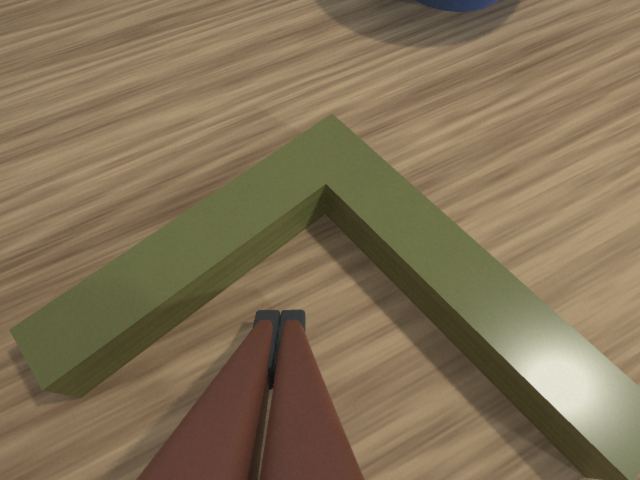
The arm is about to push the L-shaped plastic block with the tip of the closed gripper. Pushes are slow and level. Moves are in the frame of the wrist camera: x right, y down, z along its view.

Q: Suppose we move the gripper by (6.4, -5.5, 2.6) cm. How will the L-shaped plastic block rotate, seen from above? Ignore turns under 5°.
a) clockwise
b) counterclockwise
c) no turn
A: c

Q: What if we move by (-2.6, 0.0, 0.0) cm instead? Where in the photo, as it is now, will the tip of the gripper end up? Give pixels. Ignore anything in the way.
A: (209, 320)
